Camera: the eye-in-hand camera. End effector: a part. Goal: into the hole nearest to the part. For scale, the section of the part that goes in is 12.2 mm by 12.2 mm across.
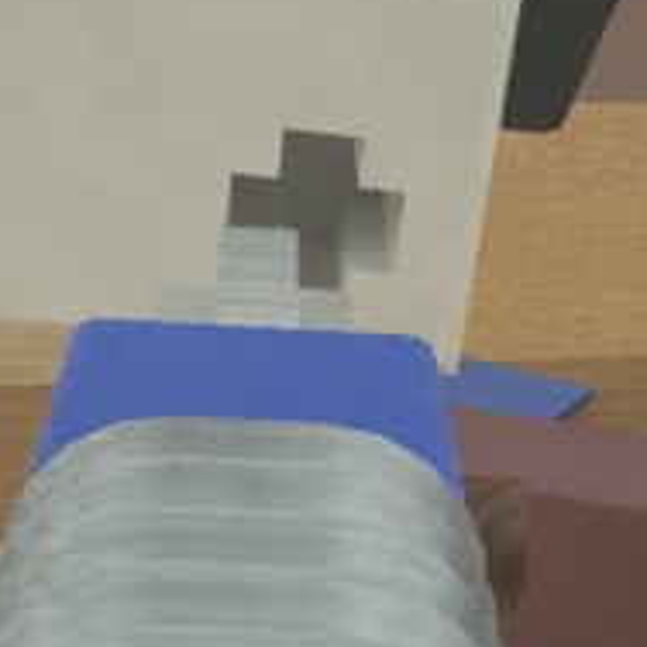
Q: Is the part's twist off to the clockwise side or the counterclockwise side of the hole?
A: counterclockwise

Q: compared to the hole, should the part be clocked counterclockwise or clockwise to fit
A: clockwise

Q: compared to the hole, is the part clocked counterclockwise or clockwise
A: counterclockwise

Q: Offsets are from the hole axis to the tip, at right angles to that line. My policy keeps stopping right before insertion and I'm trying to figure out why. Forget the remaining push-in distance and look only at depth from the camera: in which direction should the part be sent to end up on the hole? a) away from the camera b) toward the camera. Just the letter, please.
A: a

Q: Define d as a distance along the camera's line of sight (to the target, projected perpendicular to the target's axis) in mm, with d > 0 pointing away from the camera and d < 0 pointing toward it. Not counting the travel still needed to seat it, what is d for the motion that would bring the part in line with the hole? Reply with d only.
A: 2.1

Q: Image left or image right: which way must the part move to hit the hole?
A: Image right

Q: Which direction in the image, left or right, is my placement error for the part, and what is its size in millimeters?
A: Left, 4.2 mm
